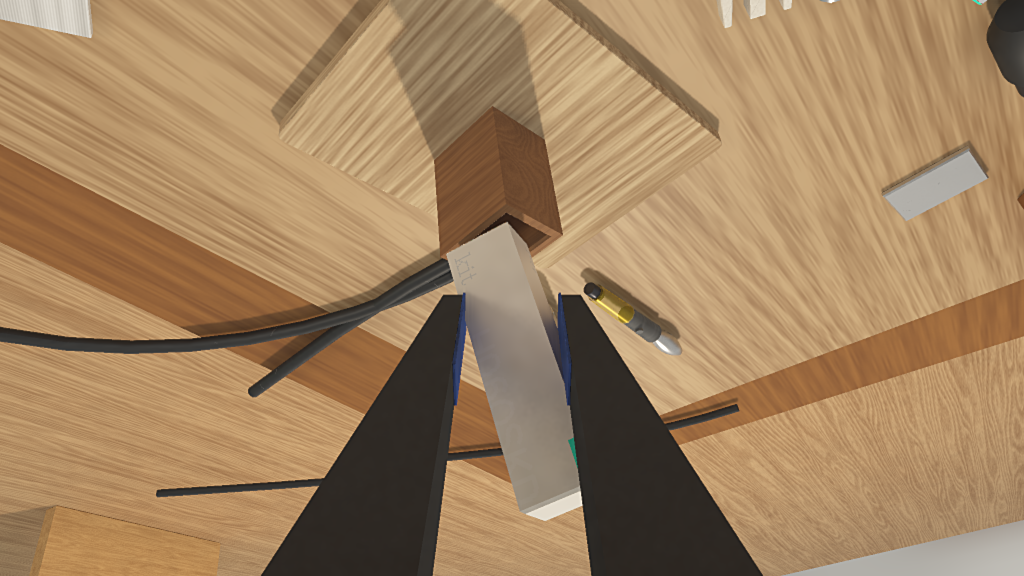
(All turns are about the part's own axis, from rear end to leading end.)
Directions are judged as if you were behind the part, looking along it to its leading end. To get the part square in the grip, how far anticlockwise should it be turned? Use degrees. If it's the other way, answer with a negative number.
-25

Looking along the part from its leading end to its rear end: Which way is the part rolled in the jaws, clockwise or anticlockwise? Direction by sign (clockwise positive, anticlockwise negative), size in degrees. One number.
25

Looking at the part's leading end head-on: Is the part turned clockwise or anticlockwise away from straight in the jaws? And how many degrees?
25° clockwise
